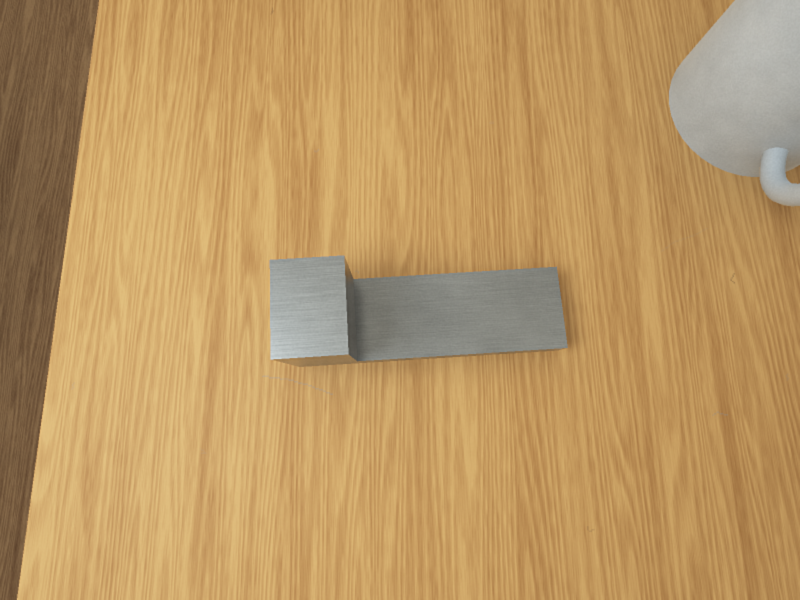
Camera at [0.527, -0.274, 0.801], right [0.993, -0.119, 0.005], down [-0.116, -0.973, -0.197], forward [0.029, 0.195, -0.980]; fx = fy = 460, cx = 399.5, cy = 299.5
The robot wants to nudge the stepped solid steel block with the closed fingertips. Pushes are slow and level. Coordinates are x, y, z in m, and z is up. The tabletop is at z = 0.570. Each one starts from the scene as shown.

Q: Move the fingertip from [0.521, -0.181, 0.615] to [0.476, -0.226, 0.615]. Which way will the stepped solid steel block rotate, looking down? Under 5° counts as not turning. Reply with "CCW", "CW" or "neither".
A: CCW

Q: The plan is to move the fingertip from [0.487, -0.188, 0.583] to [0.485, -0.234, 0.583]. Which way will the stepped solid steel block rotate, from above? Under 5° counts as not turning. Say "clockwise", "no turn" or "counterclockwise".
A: counterclockwise

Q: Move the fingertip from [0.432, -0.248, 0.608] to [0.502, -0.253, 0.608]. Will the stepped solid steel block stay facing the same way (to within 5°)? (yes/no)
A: no

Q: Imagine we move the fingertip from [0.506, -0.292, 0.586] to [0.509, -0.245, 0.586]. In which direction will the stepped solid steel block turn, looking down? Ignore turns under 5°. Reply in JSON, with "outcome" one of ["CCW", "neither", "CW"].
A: {"outcome": "CW"}

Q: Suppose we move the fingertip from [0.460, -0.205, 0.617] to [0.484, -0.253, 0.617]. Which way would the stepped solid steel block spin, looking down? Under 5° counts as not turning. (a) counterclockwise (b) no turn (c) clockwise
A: a

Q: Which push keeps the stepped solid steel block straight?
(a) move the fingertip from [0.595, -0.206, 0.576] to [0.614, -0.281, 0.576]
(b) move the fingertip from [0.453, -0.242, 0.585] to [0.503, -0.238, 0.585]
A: (b)
